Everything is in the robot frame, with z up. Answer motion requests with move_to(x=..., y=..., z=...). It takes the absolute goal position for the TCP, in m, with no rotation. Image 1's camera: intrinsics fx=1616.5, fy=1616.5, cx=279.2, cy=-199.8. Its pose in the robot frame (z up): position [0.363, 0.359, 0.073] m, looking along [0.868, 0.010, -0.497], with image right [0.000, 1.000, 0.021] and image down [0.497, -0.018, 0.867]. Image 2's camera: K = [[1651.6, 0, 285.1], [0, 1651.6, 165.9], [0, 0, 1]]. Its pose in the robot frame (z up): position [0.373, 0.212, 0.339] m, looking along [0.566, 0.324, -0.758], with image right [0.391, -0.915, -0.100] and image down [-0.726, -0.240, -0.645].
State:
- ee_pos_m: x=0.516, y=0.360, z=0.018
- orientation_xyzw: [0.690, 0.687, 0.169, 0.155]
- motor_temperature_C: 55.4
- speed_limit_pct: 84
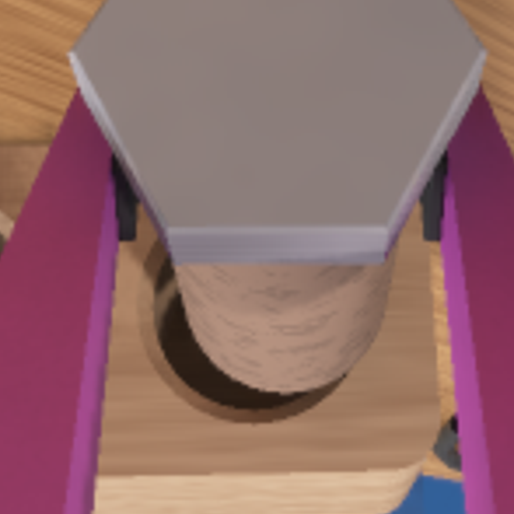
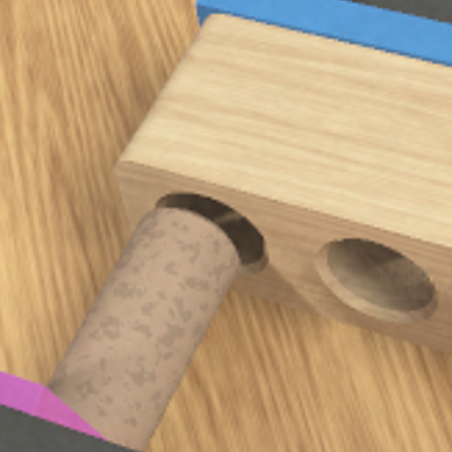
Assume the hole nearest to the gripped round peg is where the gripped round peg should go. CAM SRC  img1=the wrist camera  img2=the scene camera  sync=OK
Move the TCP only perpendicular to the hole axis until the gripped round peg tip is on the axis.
move_to(x=0.516, y=0.356, z=0.019)

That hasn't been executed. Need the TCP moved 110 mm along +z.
move_to(x=0.516, y=0.360, z=0.128)

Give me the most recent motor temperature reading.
55.4 C
